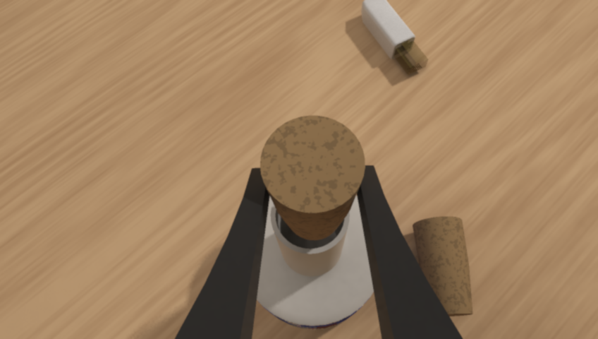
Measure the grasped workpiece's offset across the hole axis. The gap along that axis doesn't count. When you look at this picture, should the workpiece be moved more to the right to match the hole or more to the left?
left
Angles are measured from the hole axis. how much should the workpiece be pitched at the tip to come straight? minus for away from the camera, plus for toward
+2°
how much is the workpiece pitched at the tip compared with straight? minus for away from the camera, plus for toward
-2°
